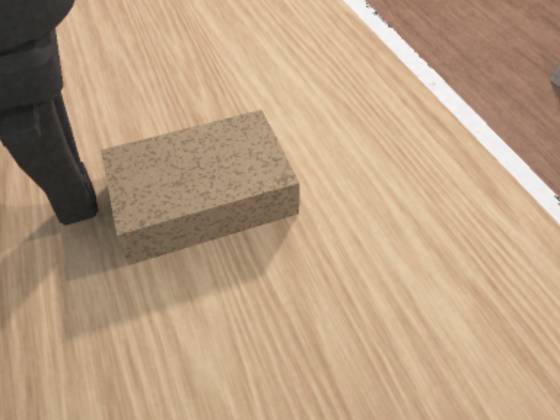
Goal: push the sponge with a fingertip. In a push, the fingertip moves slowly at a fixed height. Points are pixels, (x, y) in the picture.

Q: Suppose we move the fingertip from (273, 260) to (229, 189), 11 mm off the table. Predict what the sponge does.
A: It slides, and turns counterclockwise by about 15° (seen from above).

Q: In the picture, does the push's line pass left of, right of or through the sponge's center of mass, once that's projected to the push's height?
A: Right of it

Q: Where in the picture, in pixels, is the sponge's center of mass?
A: (199, 181)
